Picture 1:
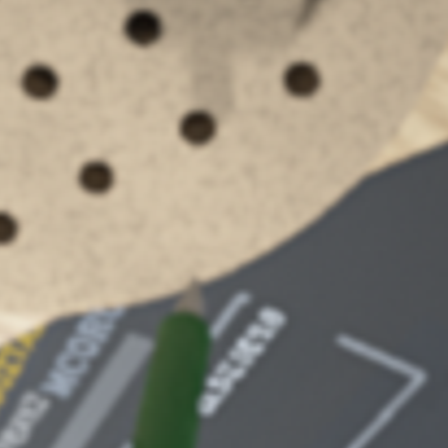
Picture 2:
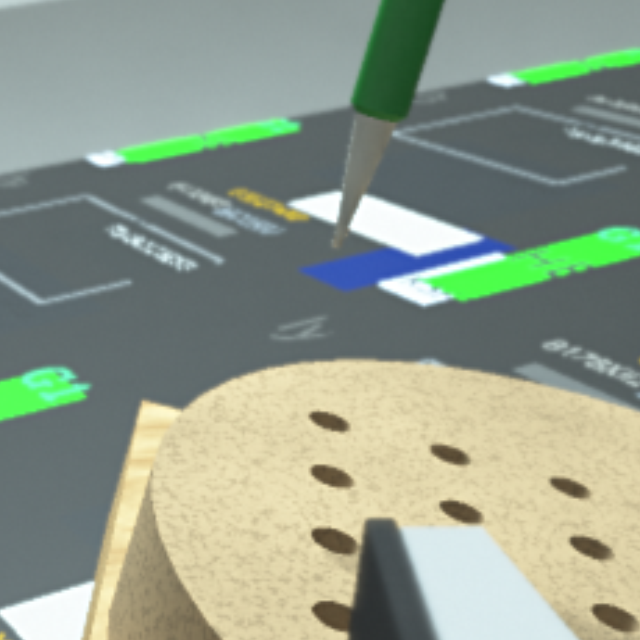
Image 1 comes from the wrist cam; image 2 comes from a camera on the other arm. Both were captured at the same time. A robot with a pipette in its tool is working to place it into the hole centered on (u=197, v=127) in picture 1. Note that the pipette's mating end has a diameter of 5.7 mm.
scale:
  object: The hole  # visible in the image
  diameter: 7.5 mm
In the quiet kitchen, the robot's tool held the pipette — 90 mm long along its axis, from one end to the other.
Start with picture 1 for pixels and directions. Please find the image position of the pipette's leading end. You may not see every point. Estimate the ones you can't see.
(195,279)
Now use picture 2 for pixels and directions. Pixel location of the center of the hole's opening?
(335,540)
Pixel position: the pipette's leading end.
(335,247)
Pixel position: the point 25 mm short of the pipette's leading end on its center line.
(393,62)
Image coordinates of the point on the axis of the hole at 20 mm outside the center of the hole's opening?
(381,421)
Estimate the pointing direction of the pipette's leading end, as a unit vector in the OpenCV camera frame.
[-0.23, 0.88, 0.42]
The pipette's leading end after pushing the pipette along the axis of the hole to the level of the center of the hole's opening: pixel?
(251,492)
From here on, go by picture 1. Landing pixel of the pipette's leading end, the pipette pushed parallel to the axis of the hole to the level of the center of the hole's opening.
(190,204)
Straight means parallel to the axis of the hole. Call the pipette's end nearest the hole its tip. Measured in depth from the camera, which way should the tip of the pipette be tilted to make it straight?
Away from the camera
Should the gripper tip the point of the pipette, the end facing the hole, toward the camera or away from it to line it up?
Away from it
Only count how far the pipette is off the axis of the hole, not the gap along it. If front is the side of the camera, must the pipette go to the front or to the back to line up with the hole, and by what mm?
To the front, 15.2 mm.
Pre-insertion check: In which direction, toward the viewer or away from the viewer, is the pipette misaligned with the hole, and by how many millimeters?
Away from the viewer, 15.2 mm
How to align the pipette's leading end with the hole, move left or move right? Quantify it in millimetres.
right, 2.6 mm
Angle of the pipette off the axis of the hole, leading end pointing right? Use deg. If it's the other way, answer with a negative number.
6
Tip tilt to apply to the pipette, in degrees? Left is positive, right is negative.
+6°
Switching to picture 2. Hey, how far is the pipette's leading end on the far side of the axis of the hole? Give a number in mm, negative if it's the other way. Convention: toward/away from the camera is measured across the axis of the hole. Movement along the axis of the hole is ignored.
6.0
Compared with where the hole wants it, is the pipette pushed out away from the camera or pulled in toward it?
Pushed out
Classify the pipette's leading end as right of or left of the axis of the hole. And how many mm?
left, 14.2 mm
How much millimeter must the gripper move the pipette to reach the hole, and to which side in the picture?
14.2 mm to the right
